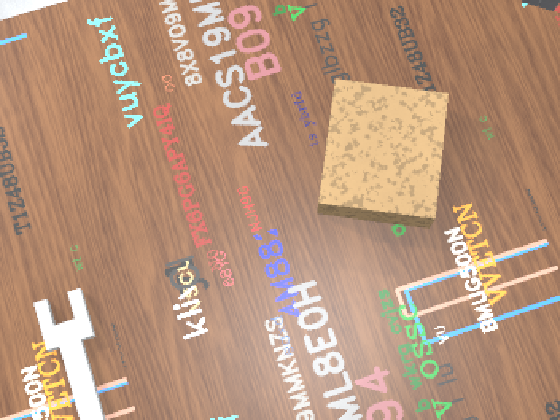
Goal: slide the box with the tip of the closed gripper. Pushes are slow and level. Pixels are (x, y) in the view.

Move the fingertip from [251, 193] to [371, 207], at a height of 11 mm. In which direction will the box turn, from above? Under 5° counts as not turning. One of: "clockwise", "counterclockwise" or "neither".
counterclockwise
